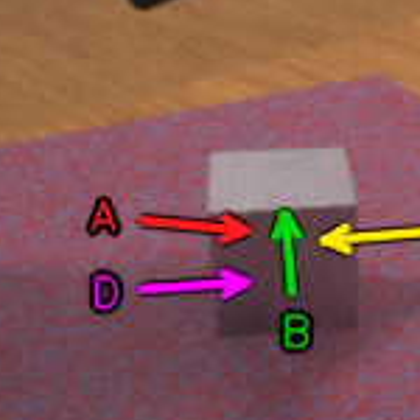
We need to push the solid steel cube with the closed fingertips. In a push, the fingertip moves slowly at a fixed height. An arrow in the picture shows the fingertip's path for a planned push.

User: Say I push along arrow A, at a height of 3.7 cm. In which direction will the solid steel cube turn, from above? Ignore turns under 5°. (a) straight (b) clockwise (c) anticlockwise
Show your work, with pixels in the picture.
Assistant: The push goes from (142, 220) to (245, 230).
In the picture, it goes mostly right.
The center of mass is at (283, 238). Projected to the push's height, it's at (281, 199).
The push's line passes below the center of mass.
Pushing right, below the center of mass, turns it counterclockwise.
Answer: c
